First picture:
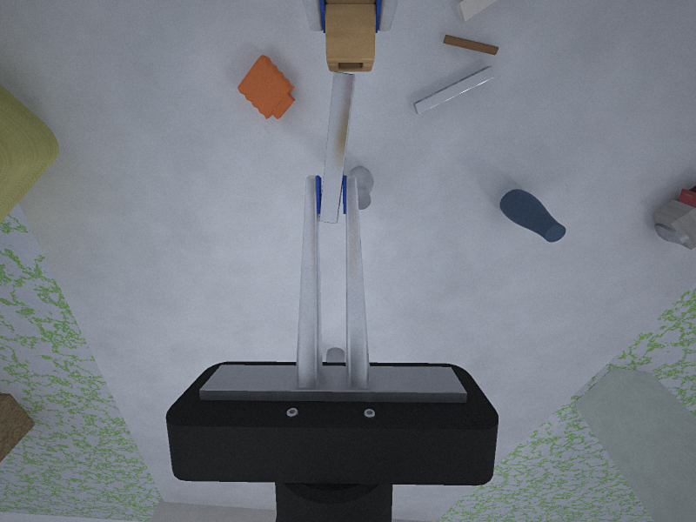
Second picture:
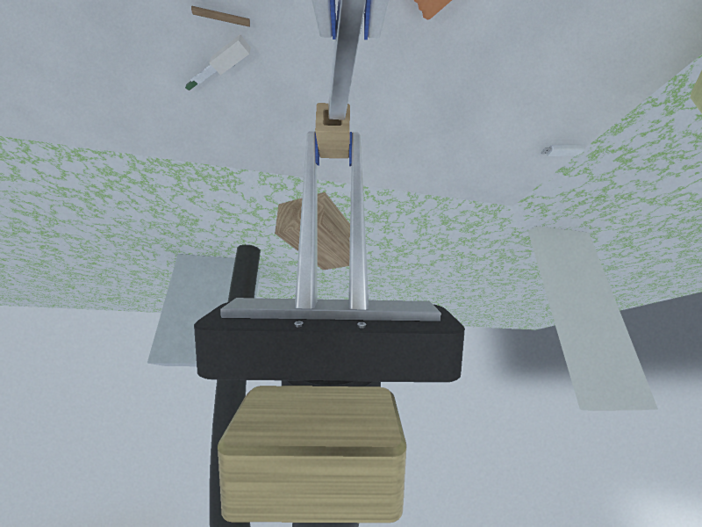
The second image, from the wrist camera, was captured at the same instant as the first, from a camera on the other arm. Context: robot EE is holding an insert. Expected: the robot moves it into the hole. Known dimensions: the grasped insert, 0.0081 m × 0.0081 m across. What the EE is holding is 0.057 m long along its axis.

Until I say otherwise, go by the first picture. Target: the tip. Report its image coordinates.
(345, 75)
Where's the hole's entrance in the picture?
(350, 66)
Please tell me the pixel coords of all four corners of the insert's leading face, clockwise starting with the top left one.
(333, 71), (355, 74), (355, 79), (335, 76)
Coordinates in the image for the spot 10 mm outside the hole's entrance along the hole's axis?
(350, 96)
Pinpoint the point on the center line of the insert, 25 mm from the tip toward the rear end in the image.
(337, 145)
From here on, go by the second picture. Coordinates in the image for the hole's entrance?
(332, 117)
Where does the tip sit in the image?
(336, 112)
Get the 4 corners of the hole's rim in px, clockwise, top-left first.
(323, 108), (342, 109), (341, 125), (323, 124)
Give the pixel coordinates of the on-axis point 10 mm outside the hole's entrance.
(331, 101)
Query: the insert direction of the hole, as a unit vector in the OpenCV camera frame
[-0.02, 0.23, 0.97]
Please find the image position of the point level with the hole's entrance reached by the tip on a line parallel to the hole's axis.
(336, 117)
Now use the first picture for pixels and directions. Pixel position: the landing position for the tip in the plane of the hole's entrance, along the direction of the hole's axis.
(345, 66)
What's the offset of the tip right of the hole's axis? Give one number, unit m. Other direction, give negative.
-0.0020
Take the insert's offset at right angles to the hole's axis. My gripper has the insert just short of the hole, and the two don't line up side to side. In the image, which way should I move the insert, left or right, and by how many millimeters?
Right, 2.0 mm
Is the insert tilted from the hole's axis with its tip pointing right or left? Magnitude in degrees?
8 degrees right
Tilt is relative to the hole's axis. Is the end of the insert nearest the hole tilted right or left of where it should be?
right
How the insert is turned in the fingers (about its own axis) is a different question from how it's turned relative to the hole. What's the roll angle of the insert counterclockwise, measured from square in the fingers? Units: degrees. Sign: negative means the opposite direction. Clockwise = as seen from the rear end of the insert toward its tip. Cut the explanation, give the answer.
2
